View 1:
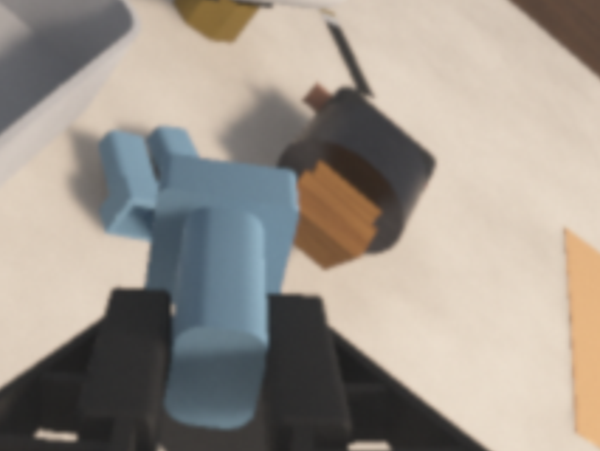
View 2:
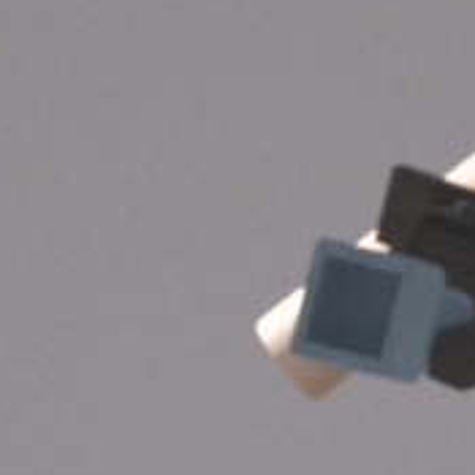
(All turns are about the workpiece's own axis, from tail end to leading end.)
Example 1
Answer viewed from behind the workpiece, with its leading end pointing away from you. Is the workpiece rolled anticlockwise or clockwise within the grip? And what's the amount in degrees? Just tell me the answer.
Clockwise, 7 degrees
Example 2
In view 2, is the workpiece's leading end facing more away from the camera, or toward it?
Toward
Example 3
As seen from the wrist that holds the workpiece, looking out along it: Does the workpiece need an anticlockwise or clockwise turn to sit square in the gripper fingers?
Anticlockwise
